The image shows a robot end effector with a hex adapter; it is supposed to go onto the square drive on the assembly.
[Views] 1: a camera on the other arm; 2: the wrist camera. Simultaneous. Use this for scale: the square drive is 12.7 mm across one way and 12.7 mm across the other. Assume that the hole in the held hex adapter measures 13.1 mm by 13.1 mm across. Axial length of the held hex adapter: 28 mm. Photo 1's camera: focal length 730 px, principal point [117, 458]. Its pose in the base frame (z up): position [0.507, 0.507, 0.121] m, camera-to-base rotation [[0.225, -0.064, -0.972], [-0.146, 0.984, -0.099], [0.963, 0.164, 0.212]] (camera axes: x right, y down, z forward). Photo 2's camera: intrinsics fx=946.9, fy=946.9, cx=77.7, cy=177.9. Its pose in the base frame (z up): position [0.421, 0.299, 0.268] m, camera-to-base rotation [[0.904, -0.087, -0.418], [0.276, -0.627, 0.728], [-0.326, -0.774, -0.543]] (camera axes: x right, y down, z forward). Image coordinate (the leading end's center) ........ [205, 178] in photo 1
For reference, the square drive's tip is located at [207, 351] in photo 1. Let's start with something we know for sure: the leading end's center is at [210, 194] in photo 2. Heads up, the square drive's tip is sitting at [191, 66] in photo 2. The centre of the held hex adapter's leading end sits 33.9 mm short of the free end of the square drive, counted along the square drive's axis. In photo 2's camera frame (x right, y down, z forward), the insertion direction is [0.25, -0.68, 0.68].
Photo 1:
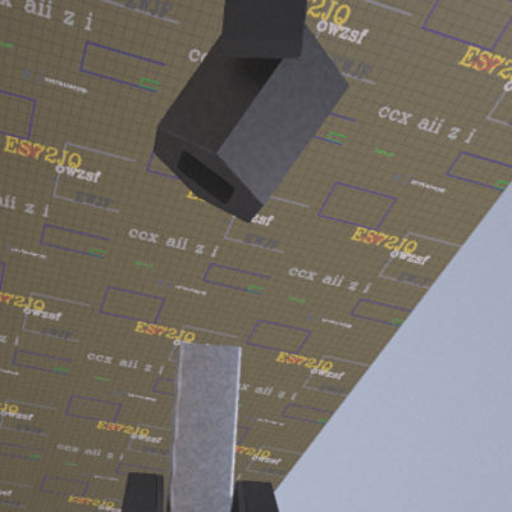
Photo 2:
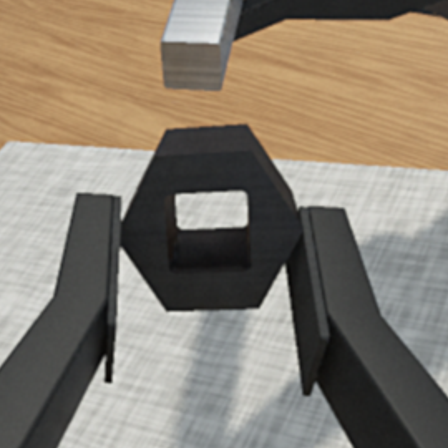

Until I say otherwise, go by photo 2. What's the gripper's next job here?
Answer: Tilt the hex adapter's back end 33 degrees away from the camera, pivoting on its leading end. Roll it 4 degrees clockwise, as seen from its back end. Shift the hex adapter 9.9 mm left and 1.5 mm towards the camera. Then push it straight on.
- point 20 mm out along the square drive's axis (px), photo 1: [213, 260]
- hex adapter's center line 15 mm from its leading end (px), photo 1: [248, 116]
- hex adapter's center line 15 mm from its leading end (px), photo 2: [209, 213]
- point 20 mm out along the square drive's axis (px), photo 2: [174, 127]
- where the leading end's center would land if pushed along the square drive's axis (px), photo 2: [235, 82]
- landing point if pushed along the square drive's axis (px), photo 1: [194, 339]
